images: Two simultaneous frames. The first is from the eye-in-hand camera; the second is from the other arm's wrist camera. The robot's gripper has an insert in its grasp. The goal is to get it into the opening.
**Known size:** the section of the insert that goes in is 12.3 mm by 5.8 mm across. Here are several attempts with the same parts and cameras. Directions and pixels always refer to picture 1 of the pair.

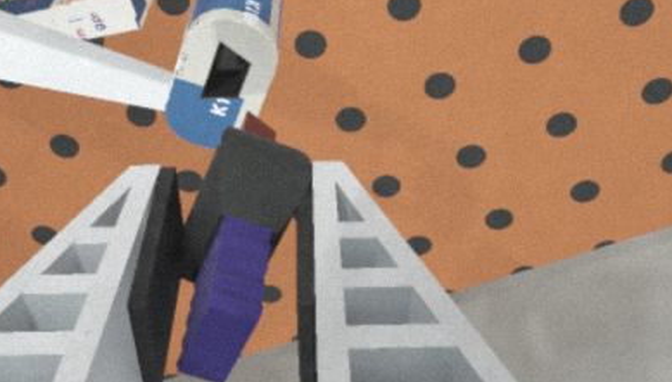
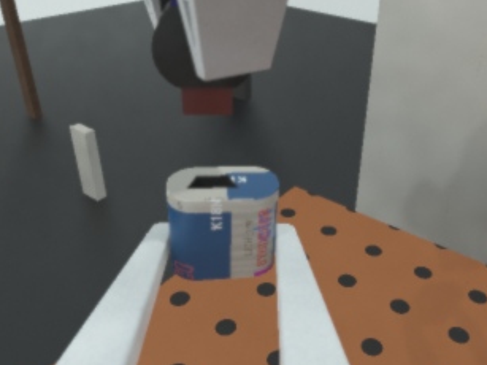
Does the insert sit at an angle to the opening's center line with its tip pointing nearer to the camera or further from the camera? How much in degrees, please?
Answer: further, 2°

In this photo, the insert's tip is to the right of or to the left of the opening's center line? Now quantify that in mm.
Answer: right, 6.0 mm

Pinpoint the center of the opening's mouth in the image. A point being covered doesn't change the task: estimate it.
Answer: (226, 76)

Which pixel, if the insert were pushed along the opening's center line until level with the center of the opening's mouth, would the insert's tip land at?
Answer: (259, 82)

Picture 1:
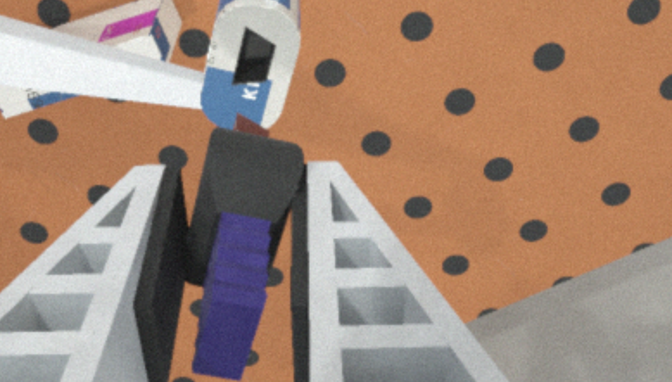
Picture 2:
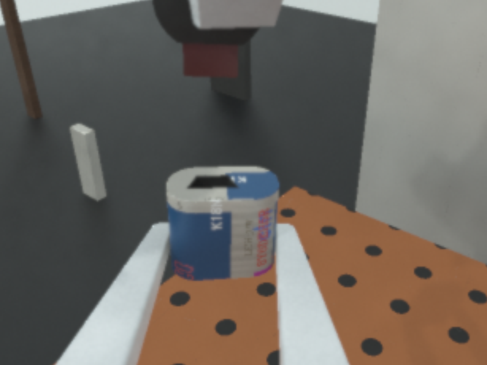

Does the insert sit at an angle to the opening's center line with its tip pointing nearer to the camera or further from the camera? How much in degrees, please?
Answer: 0°

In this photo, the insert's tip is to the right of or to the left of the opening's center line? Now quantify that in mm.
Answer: right, 0.1 mm

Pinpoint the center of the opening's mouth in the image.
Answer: (254, 60)

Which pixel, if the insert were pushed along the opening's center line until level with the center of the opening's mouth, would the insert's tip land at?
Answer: (255, 60)
